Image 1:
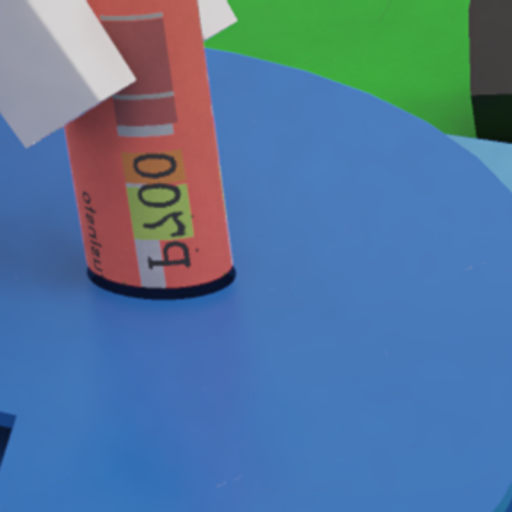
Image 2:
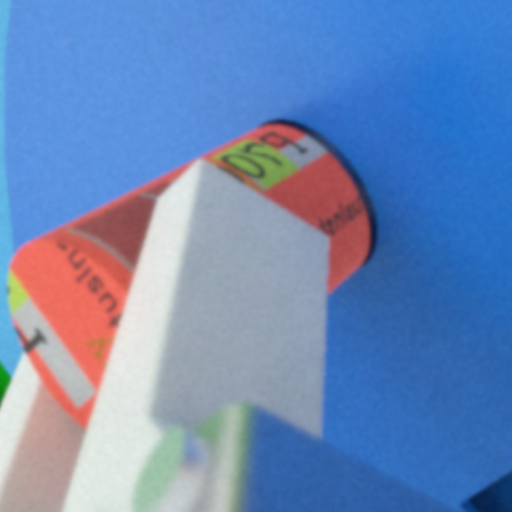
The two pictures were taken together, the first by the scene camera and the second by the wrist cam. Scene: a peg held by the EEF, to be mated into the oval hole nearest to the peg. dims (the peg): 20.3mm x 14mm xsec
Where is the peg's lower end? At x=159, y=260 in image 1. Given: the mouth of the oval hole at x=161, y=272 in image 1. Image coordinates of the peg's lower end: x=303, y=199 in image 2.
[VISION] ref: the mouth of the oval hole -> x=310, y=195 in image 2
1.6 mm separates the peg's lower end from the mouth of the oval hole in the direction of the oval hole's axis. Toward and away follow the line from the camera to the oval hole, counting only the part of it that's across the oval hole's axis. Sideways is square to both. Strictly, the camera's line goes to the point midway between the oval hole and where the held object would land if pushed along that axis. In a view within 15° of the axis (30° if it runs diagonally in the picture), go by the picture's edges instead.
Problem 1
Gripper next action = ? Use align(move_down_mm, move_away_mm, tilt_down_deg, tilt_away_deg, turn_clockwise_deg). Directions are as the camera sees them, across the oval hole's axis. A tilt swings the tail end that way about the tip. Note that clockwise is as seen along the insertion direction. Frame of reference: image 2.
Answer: align(0.0, 0.0, 0, 0, 0)

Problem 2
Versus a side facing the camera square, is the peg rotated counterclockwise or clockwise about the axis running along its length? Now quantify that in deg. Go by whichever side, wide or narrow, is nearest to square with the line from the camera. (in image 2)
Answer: counterclockwise, 6.6 degrees
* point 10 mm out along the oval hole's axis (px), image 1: x=150, y=200
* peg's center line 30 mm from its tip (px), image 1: x=125, y=36
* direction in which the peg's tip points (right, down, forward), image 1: [0.06, 0.88, 0.48]
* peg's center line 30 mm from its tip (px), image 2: x=141, y=308
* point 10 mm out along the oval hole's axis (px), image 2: x=266, y=225
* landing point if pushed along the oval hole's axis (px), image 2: x=310, y=195
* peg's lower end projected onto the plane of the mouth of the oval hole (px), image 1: x=160, y=272

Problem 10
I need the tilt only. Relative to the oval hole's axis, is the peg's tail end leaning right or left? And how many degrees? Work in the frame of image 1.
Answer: 0.0 degrees

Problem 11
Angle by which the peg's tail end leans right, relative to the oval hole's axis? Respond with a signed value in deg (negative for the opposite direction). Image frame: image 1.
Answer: 0.0
